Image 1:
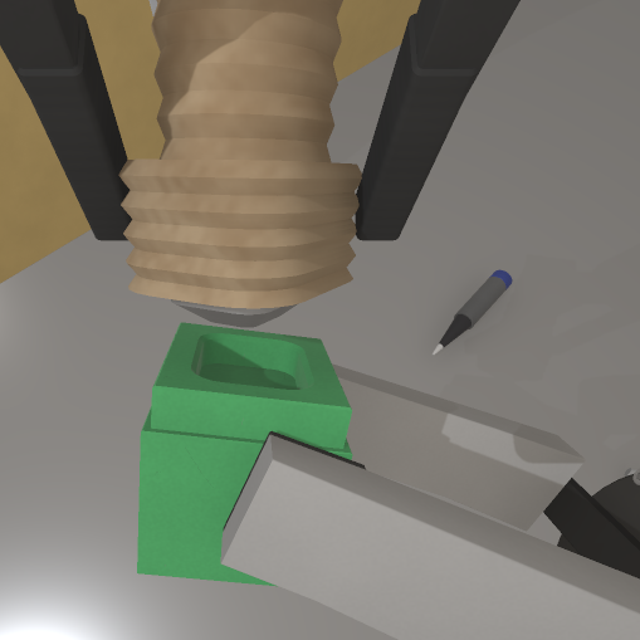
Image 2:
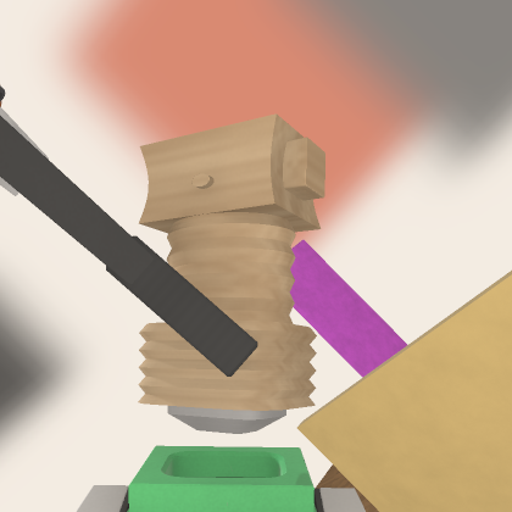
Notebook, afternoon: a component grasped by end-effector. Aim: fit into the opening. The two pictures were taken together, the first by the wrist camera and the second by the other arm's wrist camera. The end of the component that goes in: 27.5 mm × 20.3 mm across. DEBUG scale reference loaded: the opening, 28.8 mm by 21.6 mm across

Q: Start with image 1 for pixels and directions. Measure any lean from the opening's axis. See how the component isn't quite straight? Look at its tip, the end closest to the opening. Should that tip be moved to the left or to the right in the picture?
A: Left
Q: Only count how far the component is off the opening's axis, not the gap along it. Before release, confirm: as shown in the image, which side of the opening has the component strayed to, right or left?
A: Left
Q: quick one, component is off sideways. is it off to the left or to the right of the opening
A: to the left
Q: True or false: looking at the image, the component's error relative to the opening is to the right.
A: False
